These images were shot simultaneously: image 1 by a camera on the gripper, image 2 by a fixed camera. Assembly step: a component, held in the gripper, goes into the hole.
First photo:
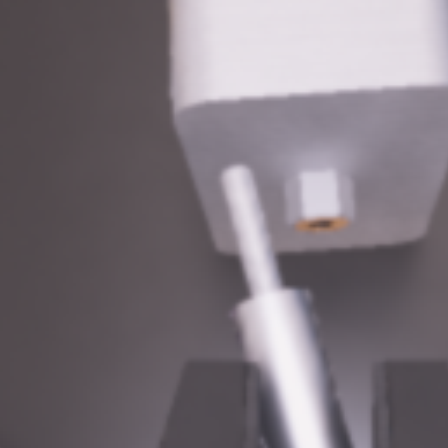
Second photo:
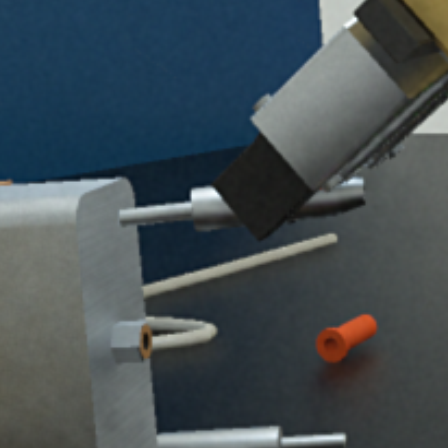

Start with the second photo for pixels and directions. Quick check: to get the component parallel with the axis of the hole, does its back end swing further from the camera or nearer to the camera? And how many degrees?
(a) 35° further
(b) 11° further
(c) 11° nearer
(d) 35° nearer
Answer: c
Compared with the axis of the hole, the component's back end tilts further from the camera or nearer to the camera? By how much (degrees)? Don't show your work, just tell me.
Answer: 11° further
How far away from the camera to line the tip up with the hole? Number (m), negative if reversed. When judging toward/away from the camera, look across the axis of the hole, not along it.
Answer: 0.0170
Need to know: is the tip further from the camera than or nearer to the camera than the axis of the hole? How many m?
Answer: 0.0170 m nearer
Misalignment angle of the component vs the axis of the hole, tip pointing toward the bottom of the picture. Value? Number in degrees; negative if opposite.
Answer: 4
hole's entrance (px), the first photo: (321, 224)
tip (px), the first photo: (234, 170)
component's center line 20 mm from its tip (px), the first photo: (274, 318)
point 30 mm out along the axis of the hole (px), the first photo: (337, 422)
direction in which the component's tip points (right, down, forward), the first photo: [-0.26, -0.90, 0.35]
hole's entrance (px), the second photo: (145, 341)
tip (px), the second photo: (118, 218)
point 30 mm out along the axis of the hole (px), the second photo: (265, 336)
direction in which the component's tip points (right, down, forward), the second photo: [-0.99, 0.11, 0.01]
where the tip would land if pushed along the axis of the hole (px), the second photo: (116, 219)
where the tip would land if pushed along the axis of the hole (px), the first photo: (234, 167)
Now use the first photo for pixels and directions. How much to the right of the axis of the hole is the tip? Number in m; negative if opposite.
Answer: -0.0116
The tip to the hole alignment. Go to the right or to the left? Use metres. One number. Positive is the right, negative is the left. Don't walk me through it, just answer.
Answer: 0.0116
